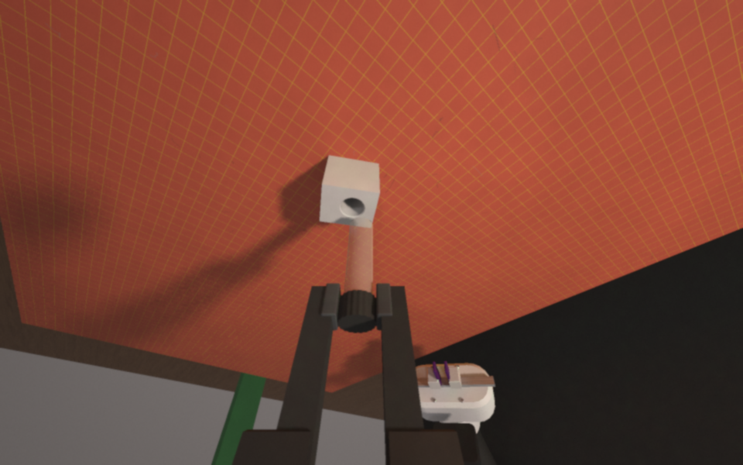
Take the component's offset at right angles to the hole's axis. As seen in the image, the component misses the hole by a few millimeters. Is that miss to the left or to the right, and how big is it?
To the right, 7.3 mm
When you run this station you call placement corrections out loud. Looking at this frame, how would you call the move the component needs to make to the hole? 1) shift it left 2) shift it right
1
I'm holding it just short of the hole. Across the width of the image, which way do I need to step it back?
To the left.
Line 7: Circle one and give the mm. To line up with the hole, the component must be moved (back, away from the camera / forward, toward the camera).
Forward, toward the camera, 6.8 mm
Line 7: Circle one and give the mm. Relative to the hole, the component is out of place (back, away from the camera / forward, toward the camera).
Back, away from the camera, 6.8 mm
